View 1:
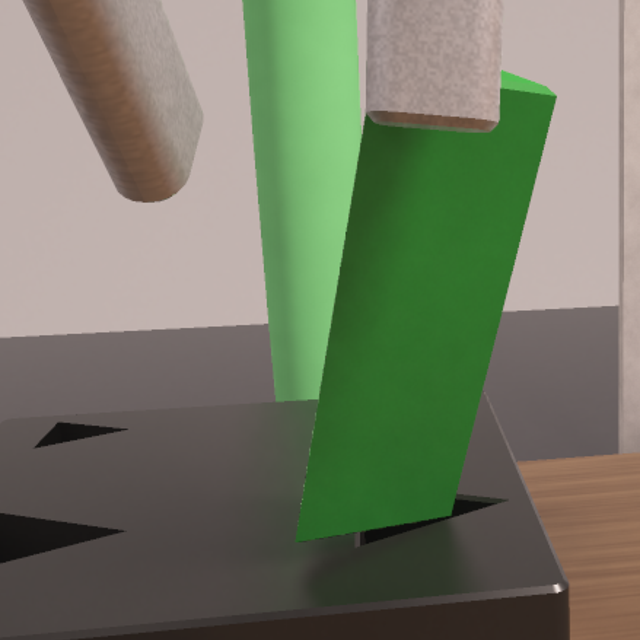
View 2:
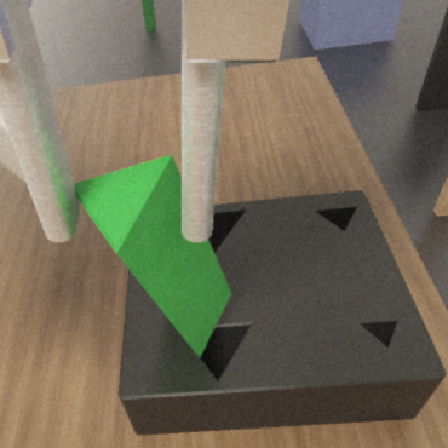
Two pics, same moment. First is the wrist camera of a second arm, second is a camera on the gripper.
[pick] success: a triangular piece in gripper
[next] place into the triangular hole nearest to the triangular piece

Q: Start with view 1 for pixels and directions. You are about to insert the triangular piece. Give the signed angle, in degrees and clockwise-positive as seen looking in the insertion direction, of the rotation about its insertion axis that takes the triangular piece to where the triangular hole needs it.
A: -2°
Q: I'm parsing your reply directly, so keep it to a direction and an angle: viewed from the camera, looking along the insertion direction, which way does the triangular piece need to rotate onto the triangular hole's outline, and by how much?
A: counterclockwise 2°
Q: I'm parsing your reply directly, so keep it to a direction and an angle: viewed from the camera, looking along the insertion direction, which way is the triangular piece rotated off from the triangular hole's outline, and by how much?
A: clockwise 2°
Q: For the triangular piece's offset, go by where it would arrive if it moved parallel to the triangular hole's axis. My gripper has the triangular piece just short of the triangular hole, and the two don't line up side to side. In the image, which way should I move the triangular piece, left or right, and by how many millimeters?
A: Right, 13 mm
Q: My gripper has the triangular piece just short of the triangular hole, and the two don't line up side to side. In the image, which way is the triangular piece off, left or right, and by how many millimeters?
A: Left, 13 mm
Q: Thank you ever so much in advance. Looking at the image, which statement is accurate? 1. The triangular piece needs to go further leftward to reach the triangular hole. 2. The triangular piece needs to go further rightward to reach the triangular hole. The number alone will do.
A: 2
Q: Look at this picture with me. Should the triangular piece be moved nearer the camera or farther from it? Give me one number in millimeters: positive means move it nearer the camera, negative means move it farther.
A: -8 mm
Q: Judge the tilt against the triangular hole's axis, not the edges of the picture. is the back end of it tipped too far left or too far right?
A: right
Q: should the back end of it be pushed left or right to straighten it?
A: left
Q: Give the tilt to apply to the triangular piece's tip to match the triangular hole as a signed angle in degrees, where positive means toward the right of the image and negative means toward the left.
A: +14°
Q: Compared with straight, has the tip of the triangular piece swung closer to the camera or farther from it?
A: farther
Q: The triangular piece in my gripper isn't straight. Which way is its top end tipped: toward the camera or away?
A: Toward the camera.
